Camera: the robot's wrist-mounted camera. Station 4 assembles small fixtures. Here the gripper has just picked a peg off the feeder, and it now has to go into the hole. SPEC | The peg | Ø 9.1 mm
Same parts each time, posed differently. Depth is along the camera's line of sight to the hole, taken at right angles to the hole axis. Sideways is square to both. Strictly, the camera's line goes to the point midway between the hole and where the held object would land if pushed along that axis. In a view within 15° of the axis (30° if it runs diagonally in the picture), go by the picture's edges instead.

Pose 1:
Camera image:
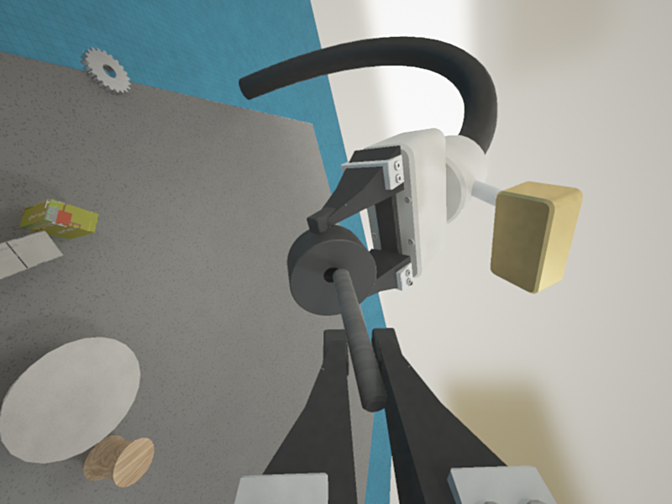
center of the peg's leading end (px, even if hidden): [340, 274]
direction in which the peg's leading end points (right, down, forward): [-0.15, -0.54, 0.83]
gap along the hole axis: 2 mm

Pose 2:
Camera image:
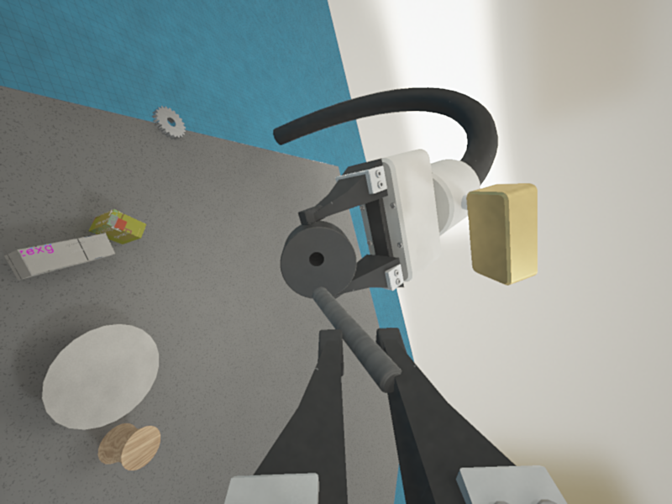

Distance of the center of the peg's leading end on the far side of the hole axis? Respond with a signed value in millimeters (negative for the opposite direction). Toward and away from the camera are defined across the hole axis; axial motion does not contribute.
11
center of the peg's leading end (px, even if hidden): [319, 293]
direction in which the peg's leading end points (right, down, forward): [-0.40, -0.26, 0.88]
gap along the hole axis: 28 mm

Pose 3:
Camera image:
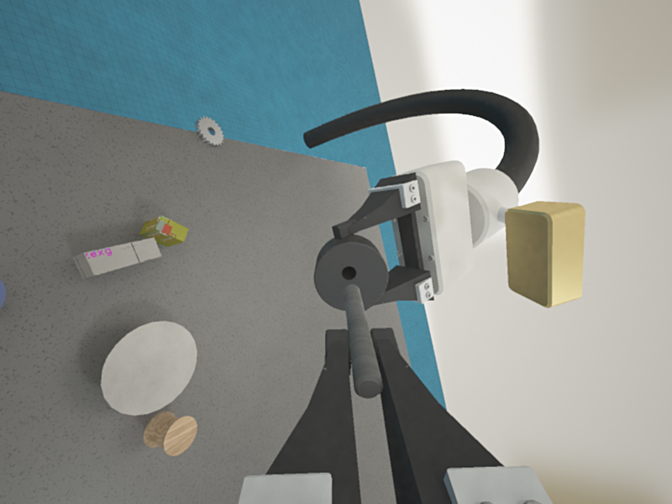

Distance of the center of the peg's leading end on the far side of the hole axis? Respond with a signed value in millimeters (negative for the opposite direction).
0
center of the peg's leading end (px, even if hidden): [351, 290]
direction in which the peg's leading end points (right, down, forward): [-0.02, -0.29, 0.96]
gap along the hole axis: 26 mm

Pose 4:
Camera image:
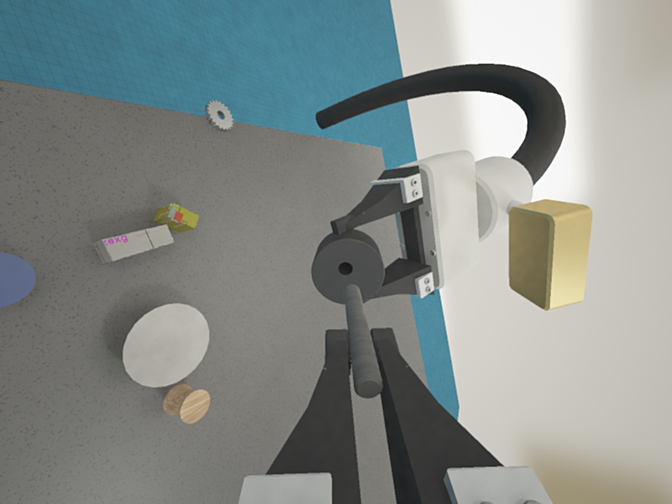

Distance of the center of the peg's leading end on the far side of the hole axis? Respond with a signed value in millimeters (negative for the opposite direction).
0
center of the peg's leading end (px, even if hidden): [351, 290]
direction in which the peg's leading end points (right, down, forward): [-0.02, -0.29, 0.96]
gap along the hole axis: 29 mm

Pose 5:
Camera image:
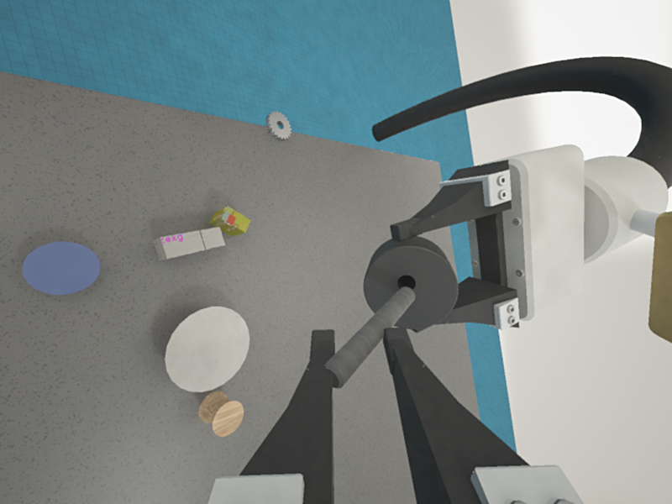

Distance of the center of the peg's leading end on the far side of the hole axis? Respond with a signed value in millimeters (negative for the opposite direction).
5
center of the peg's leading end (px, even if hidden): [407, 294]
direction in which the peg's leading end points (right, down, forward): [0.58, -0.28, 0.76]
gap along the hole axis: 3 mm

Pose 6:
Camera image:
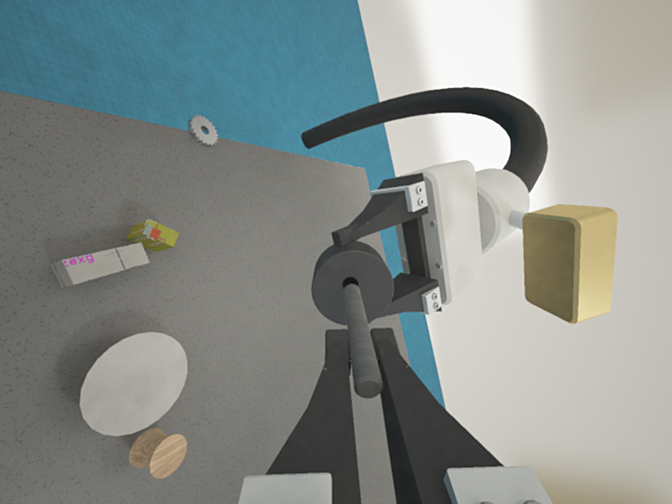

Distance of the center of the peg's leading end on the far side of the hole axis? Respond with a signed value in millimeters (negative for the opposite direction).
0
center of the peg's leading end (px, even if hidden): [351, 290]
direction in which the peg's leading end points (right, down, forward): [-0.02, -0.29, 0.96]
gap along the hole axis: 8 mm

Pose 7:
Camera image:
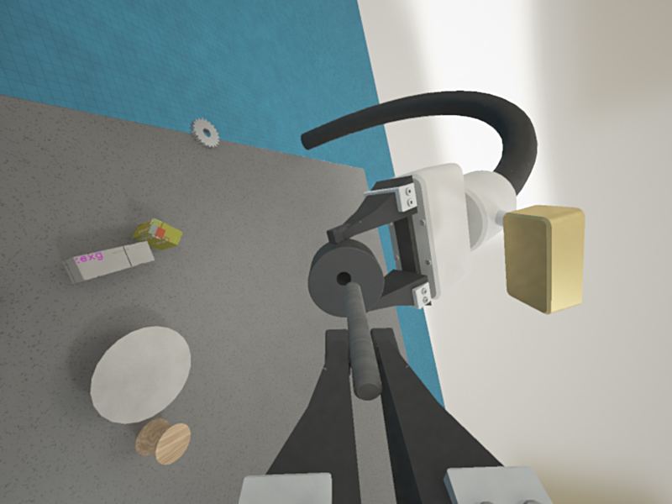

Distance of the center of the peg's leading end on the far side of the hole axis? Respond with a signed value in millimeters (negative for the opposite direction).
-2
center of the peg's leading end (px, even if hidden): [352, 288]
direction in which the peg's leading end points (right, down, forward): [-0.01, -0.33, 0.94]
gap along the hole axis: 21 mm
